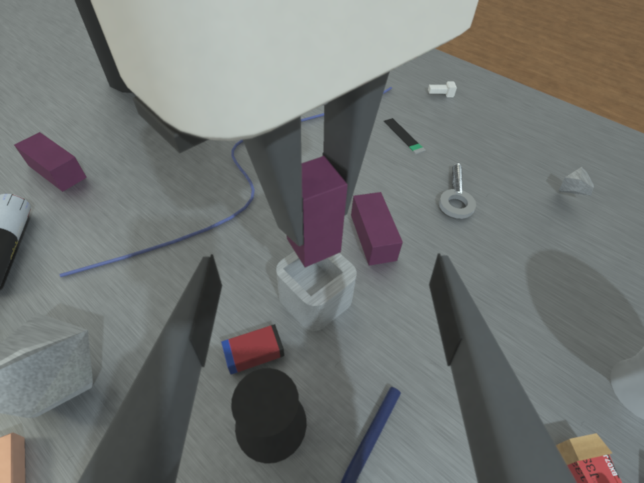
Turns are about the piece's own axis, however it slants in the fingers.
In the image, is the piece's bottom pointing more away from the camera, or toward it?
away

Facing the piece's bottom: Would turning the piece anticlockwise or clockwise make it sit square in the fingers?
clockwise
